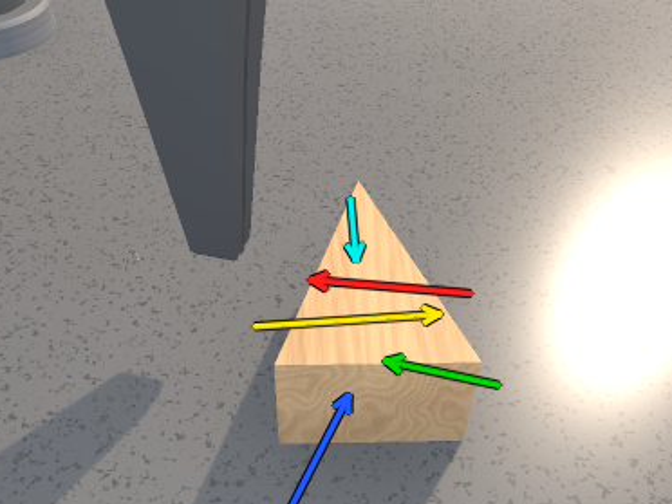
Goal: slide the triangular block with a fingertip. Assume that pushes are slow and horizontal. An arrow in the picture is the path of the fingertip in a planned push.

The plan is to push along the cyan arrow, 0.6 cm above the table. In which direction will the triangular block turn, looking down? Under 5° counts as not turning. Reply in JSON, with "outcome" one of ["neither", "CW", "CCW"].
{"outcome": "neither"}
